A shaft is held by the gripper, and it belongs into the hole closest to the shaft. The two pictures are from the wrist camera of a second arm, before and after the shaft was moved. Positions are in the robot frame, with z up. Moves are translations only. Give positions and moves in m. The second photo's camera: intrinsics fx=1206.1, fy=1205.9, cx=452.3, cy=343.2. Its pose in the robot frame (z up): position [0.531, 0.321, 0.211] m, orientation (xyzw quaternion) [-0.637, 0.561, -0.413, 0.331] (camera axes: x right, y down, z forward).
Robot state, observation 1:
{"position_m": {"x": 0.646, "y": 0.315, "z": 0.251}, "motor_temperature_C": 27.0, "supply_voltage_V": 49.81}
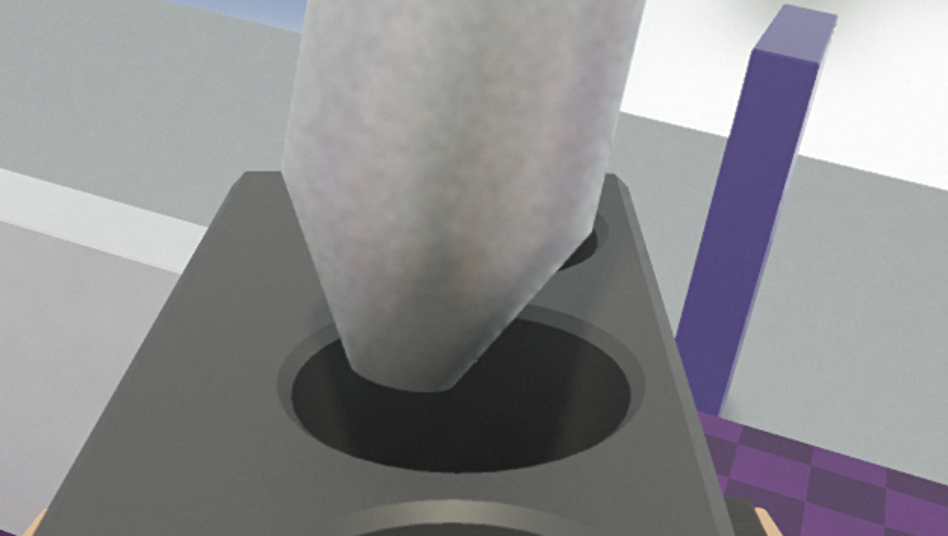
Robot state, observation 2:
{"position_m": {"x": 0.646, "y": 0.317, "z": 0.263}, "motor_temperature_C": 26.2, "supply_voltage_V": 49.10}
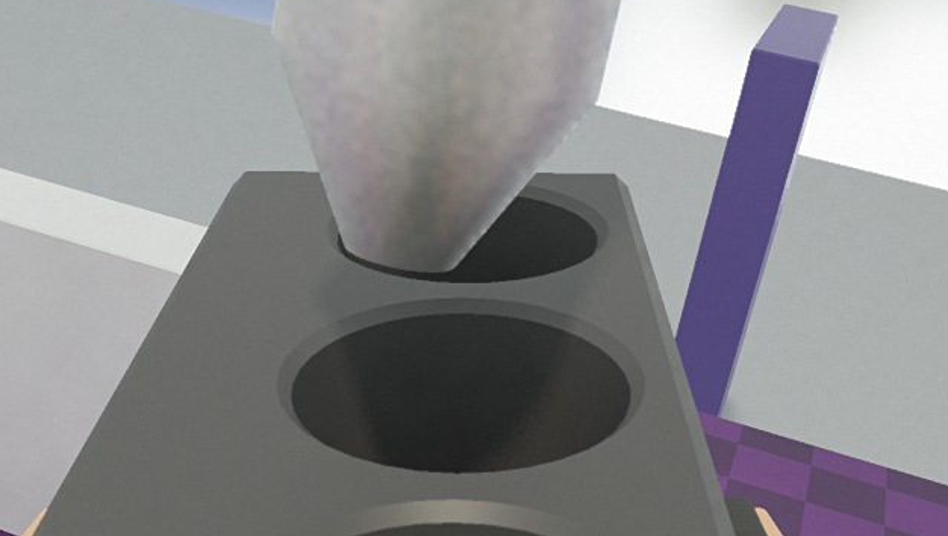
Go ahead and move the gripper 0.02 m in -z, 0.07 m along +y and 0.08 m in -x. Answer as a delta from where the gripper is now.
{"x": -0.080, "y": 0.070, "z": -0.020}
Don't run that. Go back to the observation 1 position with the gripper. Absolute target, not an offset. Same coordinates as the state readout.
{"x": 0.646, "y": 0.315, "z": 0.251}
